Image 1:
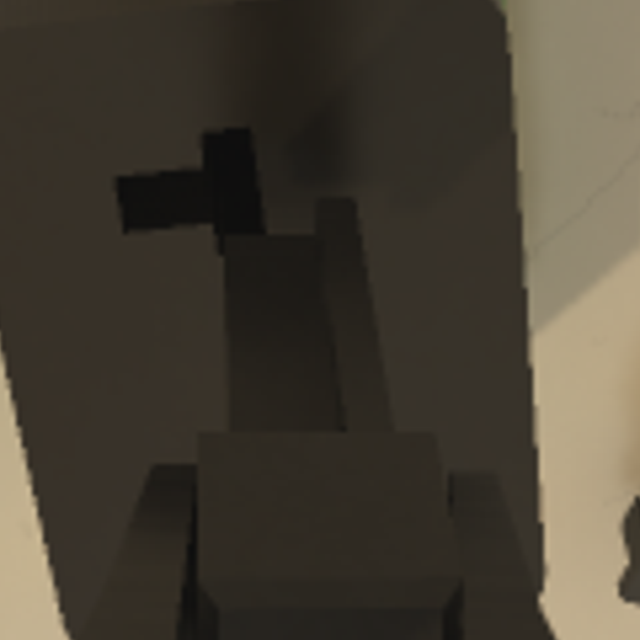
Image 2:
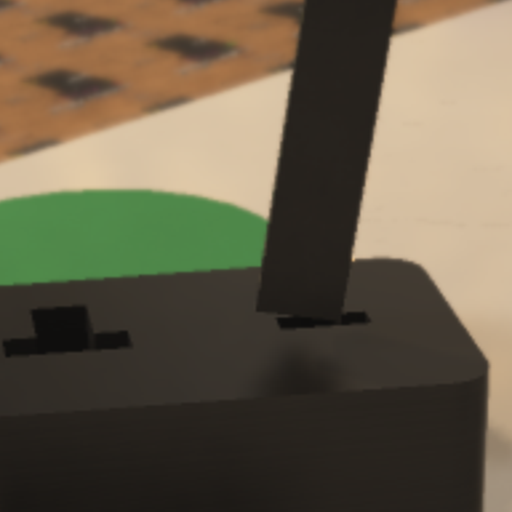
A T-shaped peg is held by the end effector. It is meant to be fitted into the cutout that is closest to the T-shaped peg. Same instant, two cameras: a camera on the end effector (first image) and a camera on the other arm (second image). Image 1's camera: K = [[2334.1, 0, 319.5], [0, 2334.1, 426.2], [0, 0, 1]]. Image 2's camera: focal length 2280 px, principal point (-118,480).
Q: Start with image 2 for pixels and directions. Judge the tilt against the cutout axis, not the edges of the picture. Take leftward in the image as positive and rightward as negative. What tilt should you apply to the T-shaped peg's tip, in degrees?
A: -9°
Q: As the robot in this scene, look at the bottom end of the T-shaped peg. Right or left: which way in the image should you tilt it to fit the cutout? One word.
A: right
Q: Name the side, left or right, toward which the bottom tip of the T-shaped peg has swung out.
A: left
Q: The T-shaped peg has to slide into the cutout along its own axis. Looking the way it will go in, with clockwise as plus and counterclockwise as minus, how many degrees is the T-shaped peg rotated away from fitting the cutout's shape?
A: +7°
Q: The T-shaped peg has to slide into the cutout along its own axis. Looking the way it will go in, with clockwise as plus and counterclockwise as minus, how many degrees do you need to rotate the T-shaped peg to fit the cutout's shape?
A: -7°
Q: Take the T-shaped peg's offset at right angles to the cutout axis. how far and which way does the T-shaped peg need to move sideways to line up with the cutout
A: 2 mm right
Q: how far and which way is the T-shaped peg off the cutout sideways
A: 2 mm left
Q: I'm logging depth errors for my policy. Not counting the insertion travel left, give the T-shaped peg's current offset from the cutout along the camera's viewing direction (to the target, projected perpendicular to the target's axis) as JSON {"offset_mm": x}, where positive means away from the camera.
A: {"offset_mm": -7}
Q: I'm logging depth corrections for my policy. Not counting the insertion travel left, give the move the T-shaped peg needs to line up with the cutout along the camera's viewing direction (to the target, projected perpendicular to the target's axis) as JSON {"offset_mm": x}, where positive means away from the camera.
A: {"offset_mm": 7}
